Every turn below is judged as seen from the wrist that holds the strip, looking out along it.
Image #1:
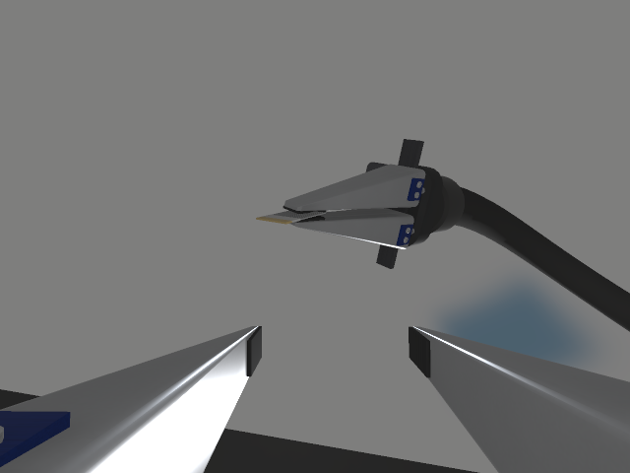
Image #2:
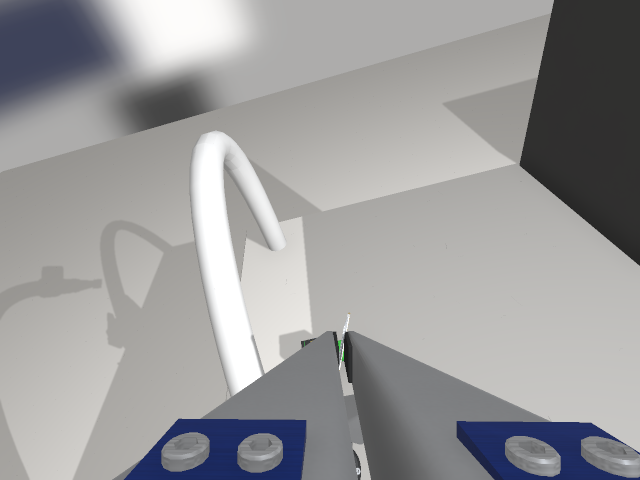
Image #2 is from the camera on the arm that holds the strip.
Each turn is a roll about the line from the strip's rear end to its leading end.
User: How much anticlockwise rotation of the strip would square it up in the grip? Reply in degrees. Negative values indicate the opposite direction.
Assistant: 11
